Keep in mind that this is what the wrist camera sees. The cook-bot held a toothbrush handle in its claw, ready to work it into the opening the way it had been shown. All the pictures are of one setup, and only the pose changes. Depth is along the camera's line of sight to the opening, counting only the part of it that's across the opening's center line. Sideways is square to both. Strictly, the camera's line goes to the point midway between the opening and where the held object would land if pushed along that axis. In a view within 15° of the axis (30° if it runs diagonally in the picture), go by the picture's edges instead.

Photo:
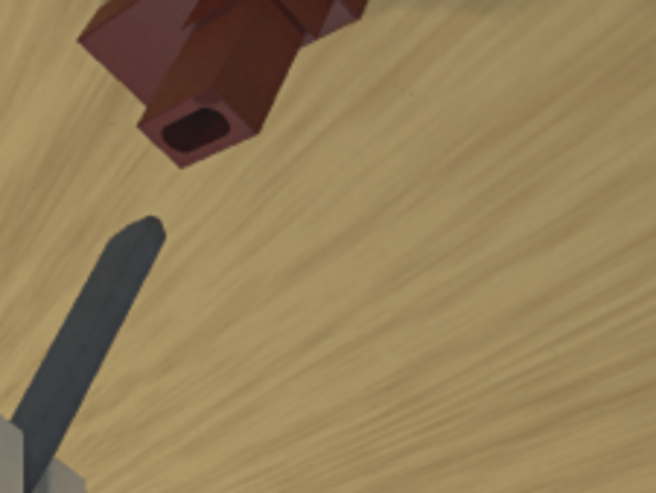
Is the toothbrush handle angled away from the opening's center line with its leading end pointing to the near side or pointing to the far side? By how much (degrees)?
0°
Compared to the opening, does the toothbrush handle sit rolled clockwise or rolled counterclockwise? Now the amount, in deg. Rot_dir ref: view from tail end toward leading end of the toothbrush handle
0°
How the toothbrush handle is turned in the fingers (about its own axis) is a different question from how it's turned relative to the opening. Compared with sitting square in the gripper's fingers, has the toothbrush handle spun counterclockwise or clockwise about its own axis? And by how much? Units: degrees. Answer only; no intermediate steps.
0°
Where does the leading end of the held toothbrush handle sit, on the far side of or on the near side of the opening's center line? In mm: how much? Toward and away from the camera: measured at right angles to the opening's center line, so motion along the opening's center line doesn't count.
0.0 mm
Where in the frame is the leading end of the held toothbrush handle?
(144, 225)
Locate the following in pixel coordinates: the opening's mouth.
(194, 131)
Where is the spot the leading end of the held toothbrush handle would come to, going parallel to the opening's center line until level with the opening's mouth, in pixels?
(194, 131)

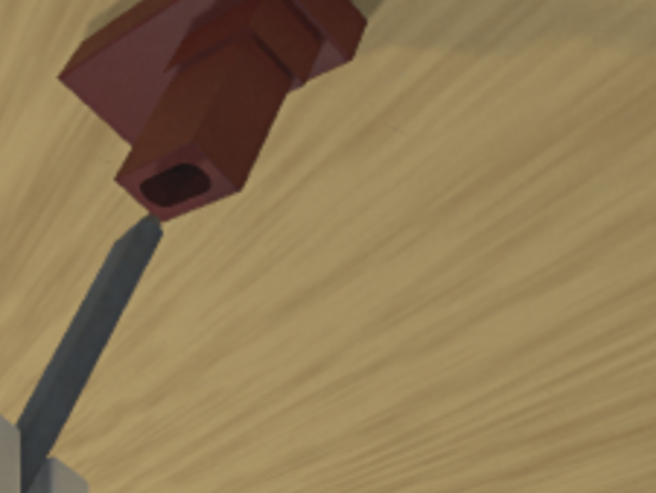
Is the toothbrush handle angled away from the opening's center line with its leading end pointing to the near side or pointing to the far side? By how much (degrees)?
0°
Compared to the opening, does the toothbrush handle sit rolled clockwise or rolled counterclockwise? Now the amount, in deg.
12° counterclockwise
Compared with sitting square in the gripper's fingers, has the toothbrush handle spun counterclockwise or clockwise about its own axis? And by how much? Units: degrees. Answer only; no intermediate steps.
12° counterclockwise
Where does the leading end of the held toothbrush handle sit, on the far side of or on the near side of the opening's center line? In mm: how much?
0.7 mm to the far side
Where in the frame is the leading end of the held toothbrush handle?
(145, 225)
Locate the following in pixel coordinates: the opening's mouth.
(174, 186)
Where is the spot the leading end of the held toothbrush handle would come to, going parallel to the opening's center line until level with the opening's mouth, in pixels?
(167, 184)

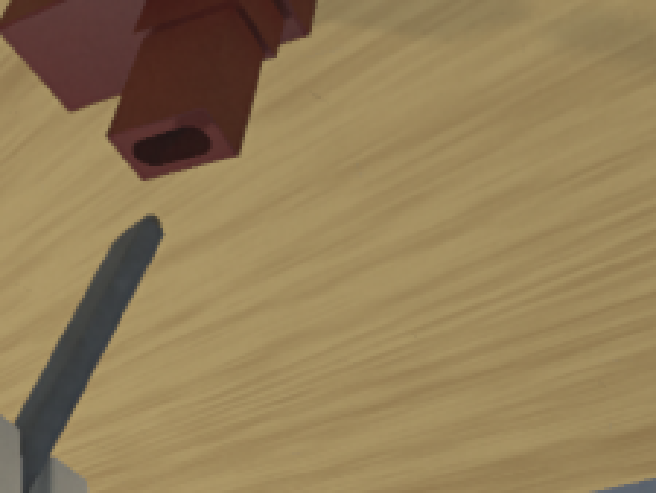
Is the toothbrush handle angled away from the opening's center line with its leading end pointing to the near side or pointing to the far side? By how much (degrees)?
3° to the near side
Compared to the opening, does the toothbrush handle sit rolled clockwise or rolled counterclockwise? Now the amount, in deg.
23° counterclockwise
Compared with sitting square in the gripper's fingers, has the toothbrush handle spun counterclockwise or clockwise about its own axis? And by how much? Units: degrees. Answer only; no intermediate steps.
9° counterclockwise
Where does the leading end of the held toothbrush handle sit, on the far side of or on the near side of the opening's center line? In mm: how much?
0.3 mm to the near side
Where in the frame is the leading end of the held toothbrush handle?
(145, 225)
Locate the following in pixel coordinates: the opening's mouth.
(171, 147)
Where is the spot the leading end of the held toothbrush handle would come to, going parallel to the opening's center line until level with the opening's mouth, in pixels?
(170, 146)

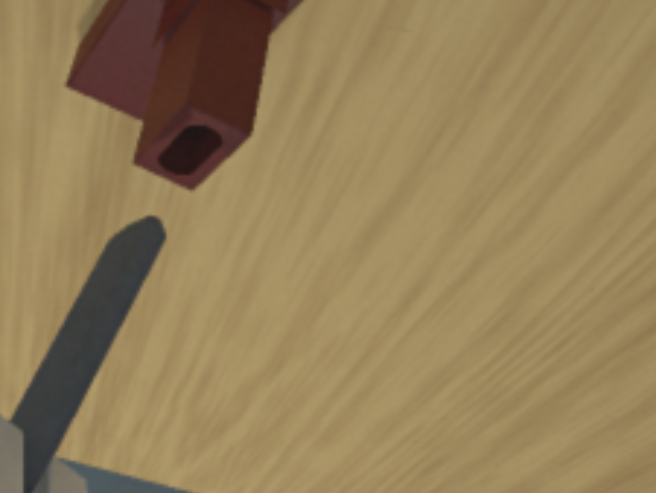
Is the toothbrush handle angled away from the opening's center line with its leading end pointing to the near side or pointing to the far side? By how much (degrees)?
4° to the far side
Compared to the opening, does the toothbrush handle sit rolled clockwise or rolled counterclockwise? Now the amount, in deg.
15° clockwise
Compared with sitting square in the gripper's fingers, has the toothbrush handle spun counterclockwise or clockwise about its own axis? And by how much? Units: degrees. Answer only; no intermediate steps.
0°
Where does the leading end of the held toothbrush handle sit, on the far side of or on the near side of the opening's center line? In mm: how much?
4.3 mm to the far side
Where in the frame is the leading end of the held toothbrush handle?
(144, 225)
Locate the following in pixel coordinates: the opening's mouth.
(189, 150)
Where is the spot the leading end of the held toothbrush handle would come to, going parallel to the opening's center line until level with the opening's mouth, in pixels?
(161, 156)

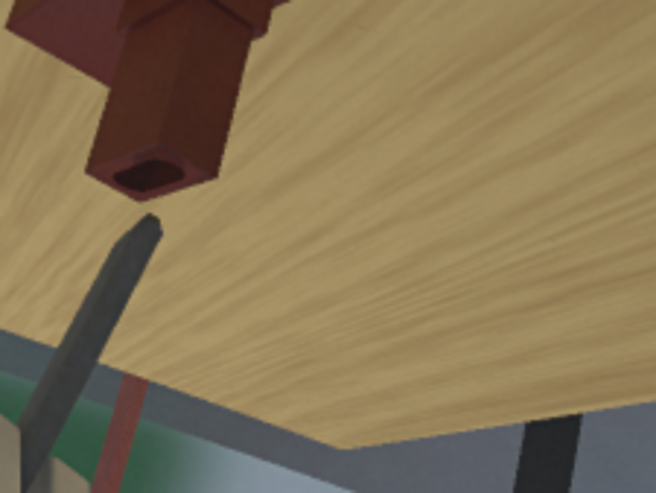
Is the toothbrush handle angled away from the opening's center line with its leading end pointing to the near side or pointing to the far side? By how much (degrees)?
13° to the far side
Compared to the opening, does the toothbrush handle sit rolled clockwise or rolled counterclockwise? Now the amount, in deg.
13° counterclockwise
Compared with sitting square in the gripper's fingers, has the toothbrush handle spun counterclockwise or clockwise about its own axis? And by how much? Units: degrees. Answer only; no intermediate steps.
13° counterclockwise
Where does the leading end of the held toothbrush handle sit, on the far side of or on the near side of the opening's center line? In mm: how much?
5.0 mm to the far side
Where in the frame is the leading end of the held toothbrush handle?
(145, 225)
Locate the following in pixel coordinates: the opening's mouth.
(148, 176)
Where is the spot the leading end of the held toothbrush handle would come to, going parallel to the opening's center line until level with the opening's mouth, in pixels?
(155, 189)

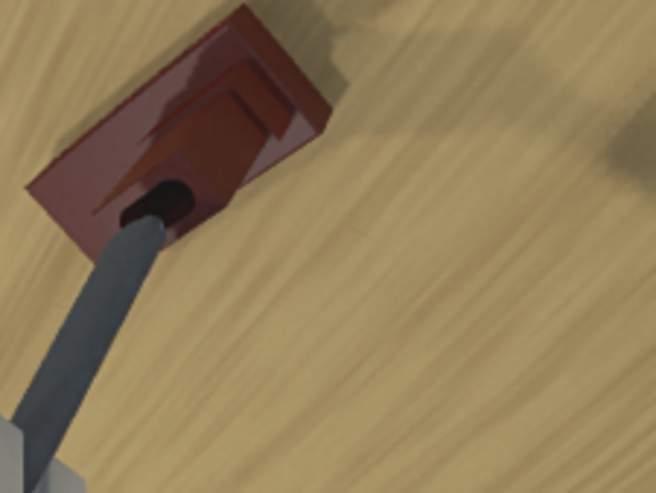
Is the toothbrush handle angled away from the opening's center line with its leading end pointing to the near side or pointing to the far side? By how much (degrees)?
20° to the near side
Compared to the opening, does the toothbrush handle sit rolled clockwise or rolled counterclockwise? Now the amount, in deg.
4° clockwise
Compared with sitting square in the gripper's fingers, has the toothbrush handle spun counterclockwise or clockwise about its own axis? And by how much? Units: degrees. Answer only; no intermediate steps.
0°
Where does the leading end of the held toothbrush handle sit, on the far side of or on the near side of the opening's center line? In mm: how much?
2.5 mm to the far side
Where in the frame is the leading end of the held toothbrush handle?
(144, 225)
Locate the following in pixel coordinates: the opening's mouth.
(156, 211)
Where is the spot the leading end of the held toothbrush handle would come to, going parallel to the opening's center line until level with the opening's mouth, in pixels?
(149, 219)

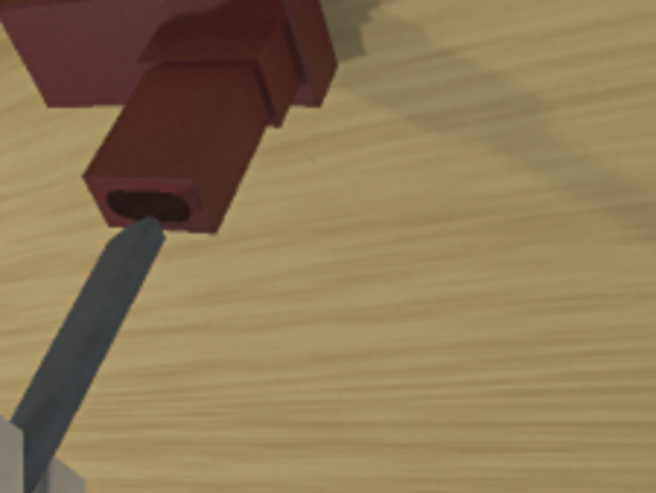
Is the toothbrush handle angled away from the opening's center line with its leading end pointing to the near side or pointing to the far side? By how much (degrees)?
0°
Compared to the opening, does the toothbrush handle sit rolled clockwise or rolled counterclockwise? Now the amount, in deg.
27° counterclockwise
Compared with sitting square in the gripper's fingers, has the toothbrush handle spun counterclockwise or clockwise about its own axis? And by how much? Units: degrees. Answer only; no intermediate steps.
0°
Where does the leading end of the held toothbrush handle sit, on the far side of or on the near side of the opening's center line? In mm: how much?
2.9 mm to the far side
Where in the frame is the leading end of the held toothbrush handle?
(143, 227)
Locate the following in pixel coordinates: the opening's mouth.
(147, 206)
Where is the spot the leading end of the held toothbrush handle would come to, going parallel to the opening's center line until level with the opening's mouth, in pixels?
(148, 216)

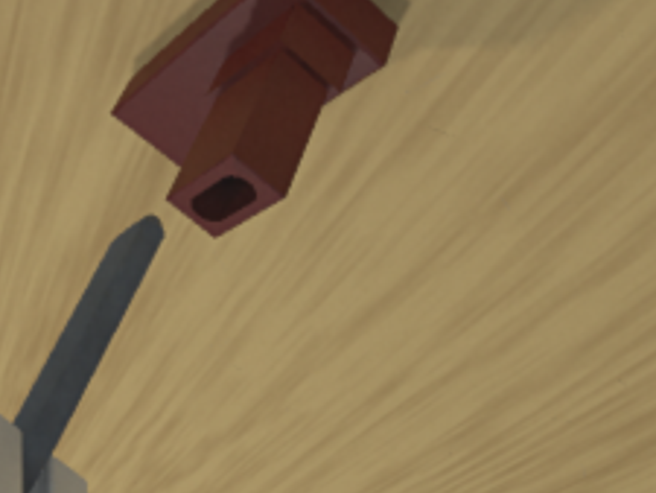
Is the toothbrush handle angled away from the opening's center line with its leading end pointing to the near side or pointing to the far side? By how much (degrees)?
0°
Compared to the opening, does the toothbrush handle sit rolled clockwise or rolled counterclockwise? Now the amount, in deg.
1° clockwise
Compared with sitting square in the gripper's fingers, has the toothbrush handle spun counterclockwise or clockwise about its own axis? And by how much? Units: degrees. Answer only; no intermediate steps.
7° counterclockwise
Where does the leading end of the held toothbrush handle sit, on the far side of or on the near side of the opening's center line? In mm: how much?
4.2 mm to the near side
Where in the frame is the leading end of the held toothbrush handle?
(144, 225)
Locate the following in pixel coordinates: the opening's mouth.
(222, 199)
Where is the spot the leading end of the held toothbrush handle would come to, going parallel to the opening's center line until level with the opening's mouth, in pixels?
(176, 163)
